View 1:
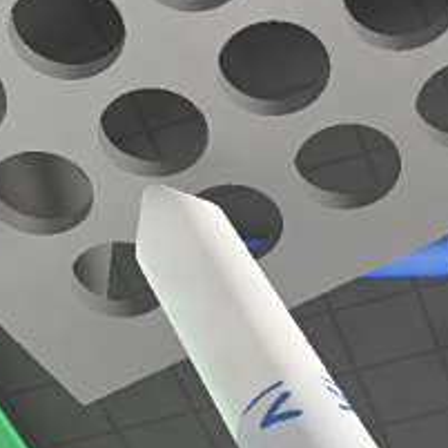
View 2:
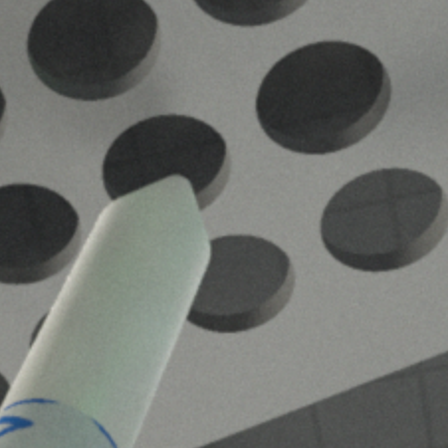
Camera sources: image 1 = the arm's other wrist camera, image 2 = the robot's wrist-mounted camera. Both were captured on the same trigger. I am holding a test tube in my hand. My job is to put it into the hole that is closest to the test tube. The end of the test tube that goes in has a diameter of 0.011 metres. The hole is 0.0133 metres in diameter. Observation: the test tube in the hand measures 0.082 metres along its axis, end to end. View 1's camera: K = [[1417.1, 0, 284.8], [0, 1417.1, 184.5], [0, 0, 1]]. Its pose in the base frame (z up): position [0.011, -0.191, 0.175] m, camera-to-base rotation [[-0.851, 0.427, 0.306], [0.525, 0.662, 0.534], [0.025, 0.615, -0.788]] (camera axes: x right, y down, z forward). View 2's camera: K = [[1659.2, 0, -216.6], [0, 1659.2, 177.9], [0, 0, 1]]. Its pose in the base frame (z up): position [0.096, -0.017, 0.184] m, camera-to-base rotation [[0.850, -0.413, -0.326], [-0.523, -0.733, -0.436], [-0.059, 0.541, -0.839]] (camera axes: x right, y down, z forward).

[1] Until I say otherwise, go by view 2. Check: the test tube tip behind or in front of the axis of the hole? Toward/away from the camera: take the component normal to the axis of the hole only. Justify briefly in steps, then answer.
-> View 2: tip at [177, 186], hole at [166, 169]
View 1: tip at [153, 193], hole at [153, 133]
Let g be the gap along the axis, d the offset away from view 2's camera, and s the offset to the right in view 2
s ≈ 0.7 mm
In view 2 it looks 2.0 mm out along the axis: 0.55 g + 0.83 d = 2.0
In view 1 it looks 6.9 mm out along the axis: 0.59 g - 0.73 d + 0.35 s = 6.9
Solving: g = 7.8 mm, d = -2.8 mm
Answer: in front

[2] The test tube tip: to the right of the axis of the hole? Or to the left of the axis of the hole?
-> right

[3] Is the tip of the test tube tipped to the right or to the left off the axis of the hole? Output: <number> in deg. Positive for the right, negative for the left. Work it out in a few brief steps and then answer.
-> Tip at [177, 186]
30 mm back along its center line: [91, 372]
If it were straight, that would be at [227, 381]
The difference has a component of 129.8 px to the left
At about 11.97 px/mm, that's 129.8 / 11.97 = 10.8 mm
Its rear end leans asin(10.8 / 30) = 21° that way, so its tip points to the right
Answer: 21
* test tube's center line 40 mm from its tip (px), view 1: [287, 416]
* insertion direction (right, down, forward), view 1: [-0.03, -0.62, 0.79]
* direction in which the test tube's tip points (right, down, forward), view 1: [-0.39, -0.53, 0.75]
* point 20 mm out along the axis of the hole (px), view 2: [194, 283]
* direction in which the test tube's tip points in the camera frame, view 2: [0.42, -0.53, 0.74]
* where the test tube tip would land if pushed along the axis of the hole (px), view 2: [166, 145]
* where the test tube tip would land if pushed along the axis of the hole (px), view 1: [157, 153]

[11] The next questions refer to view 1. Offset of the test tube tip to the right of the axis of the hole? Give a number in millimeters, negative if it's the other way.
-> 0.6

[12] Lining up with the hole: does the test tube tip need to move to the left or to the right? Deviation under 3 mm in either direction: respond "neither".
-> neither

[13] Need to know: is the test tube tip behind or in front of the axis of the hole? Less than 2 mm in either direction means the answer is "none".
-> behind

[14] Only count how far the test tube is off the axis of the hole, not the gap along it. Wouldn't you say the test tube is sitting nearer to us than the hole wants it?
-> No
